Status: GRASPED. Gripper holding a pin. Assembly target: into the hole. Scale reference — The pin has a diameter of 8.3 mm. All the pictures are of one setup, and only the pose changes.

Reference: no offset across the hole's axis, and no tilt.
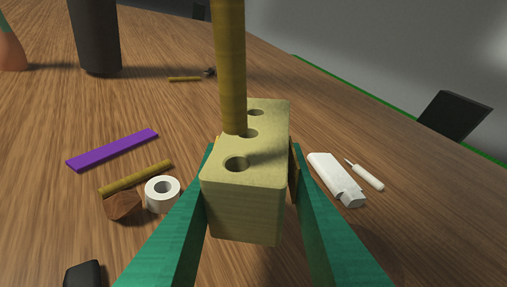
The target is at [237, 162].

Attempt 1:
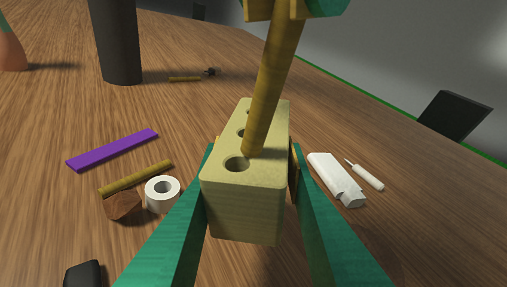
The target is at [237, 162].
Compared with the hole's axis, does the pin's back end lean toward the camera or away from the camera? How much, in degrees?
10.2° toward

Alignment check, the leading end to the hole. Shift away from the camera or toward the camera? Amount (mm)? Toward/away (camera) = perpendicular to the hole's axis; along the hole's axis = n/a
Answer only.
6 mm toward

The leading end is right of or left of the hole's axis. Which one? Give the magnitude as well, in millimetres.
5 mm right

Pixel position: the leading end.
[250, 150]

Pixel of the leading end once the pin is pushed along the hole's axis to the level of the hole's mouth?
[250, 152]

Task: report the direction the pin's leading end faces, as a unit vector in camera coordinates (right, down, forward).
[-0.21, 0.72, 0.67]

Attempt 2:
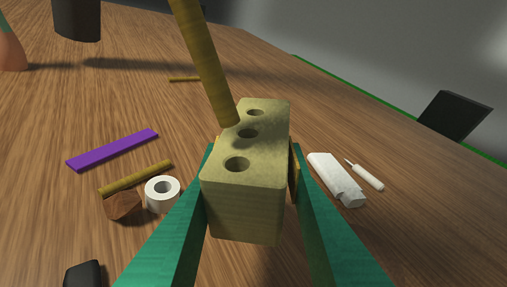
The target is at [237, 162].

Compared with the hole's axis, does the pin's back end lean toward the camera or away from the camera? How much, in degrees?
5.4° away

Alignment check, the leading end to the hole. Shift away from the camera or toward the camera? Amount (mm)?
11 mm toward

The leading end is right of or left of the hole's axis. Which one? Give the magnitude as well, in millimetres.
2 mm left

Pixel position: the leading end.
[230, 122]

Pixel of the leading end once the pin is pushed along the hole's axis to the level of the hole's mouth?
[232, 145]

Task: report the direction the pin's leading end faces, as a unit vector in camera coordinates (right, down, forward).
[0.28, 0.83, 0.48]

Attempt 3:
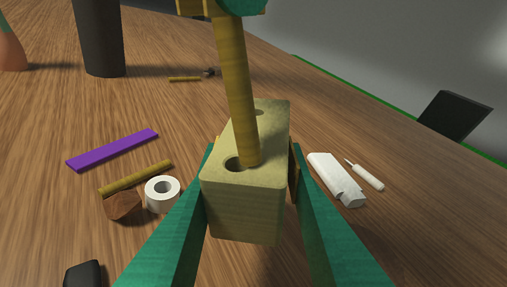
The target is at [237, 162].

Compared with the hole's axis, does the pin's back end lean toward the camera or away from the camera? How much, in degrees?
8.4° away

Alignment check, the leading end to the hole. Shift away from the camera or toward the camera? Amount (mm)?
0 mm

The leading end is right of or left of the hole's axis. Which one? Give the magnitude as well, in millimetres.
5 mm right

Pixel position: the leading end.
[251, 160]

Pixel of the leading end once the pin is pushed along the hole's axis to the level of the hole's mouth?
[251, 162]

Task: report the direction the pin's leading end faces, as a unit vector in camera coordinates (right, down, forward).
[0.14, 0.89, 0.43]

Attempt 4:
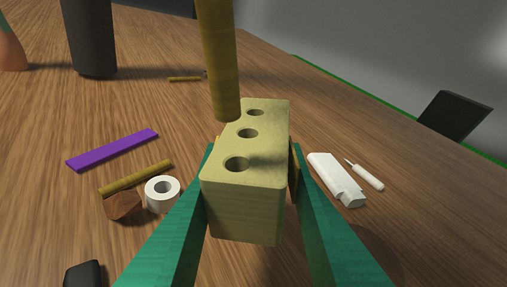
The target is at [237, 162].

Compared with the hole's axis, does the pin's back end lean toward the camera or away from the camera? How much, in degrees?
6.7° toward

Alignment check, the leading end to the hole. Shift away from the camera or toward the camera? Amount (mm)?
2 mm away

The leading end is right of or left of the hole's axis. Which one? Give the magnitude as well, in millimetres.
2 mm left

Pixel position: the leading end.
[228, 115]

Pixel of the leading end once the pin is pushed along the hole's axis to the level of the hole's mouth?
[232, 165]

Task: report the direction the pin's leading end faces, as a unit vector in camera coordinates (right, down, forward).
[0.03, 0.76, 0.65]

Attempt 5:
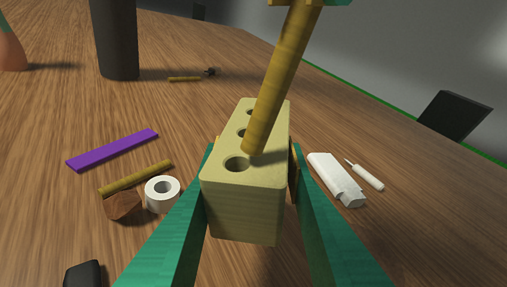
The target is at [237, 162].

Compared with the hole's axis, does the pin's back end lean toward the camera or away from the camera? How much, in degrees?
6.2° away

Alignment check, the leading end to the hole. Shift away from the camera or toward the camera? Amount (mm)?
0 mm

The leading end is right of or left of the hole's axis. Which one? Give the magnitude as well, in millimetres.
5 mm right

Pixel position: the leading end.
[251, 150]

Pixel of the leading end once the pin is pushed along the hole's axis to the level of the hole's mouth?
[251, 161]

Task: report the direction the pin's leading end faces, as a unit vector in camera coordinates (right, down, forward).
[-0.33, 0.85, 0.41]

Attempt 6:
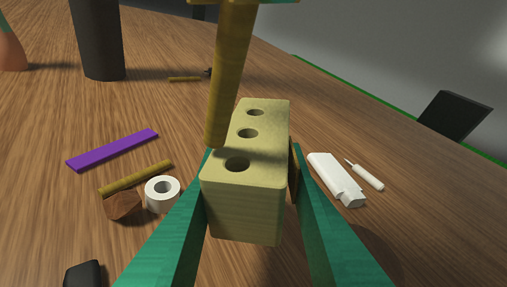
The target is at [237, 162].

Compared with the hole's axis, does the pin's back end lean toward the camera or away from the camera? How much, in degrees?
16.9° toward

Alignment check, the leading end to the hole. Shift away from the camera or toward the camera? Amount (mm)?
7 mm toward

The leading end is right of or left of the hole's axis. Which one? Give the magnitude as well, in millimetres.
8 mm left

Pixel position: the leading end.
[214, 140]

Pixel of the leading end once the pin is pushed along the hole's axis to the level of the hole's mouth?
[216, 152]

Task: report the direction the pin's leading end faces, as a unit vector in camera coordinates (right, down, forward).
[-0.26, 0.65, 0.72]

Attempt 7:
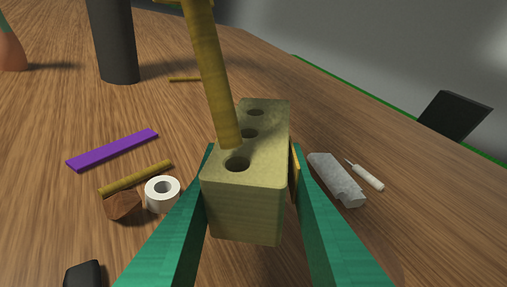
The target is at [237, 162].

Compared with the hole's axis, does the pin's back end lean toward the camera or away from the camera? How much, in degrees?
17.8° away

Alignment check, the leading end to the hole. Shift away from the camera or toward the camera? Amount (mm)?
1 mm toward

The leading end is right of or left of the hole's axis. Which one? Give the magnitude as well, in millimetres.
2 mm left

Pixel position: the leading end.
[231, 145]

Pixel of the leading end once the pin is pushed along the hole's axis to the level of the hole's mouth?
[232, 161]

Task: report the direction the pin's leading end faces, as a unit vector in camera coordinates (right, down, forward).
[0.21, 0.94, 0.28]
